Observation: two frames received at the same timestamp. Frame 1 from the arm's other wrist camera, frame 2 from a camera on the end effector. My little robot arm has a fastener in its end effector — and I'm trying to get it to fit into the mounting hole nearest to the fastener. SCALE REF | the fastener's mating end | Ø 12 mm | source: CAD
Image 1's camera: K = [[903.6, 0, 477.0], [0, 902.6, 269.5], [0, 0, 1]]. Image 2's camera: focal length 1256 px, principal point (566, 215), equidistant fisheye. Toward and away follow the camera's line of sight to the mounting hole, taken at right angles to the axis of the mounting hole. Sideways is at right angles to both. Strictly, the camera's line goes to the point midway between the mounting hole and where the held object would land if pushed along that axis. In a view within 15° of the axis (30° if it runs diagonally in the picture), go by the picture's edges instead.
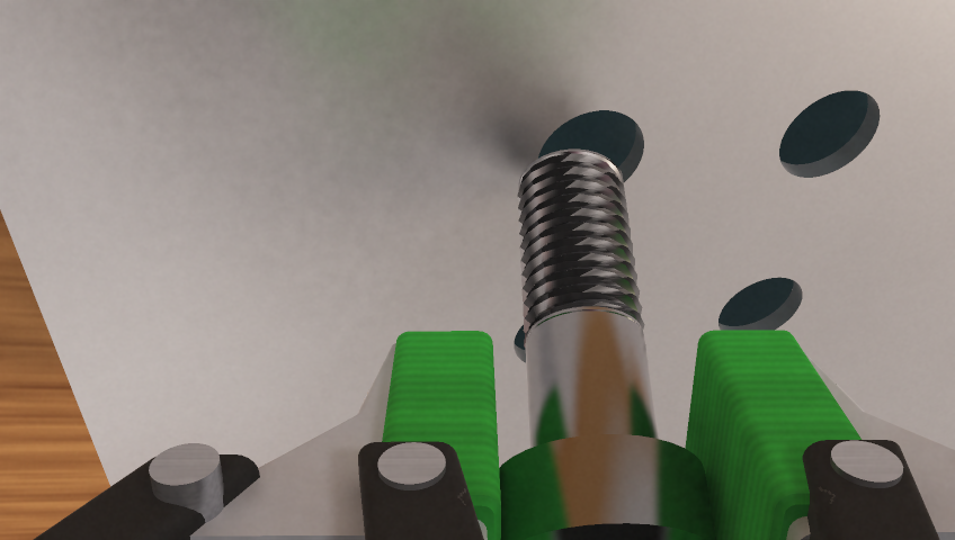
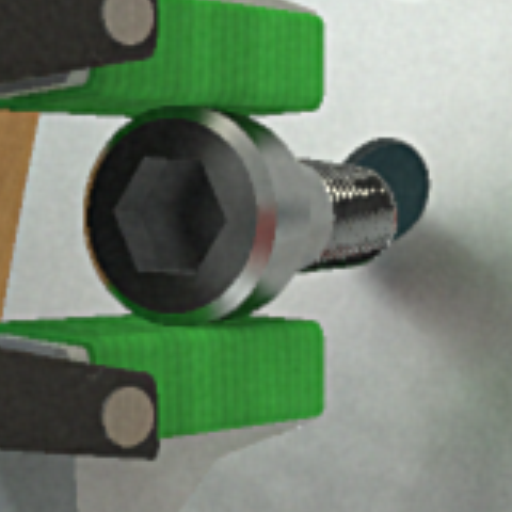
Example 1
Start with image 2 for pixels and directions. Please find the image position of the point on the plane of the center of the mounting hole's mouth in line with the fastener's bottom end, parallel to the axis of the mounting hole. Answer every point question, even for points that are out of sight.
(370, 224)

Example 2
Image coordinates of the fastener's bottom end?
(350, 215)

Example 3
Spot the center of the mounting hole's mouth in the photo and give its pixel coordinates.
(380, 190)

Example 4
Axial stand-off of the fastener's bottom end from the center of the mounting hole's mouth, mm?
5 mm

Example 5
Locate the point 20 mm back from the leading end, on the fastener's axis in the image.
(282, 215)

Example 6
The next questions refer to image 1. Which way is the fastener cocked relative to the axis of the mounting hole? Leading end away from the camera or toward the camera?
toward

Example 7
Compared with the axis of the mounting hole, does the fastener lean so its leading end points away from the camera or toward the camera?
toward

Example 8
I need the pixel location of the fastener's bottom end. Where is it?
(569, 183)

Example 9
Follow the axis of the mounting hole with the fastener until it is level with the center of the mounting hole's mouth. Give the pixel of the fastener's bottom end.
(557, 156)

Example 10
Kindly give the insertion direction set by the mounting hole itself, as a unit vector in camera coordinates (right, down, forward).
[-0.22, -0.68, 0.70]

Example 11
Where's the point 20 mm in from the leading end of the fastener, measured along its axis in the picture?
(583, 333)

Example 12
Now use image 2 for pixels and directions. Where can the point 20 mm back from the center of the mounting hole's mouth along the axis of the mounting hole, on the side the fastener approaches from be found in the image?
(295, 146)

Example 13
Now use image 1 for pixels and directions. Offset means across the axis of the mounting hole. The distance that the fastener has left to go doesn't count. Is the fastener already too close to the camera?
Yes

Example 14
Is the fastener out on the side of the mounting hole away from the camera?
No

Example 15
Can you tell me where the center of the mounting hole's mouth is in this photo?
(590, 157)

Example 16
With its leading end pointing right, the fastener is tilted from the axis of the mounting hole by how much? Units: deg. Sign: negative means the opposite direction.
15

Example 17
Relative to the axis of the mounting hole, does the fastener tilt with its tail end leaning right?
no
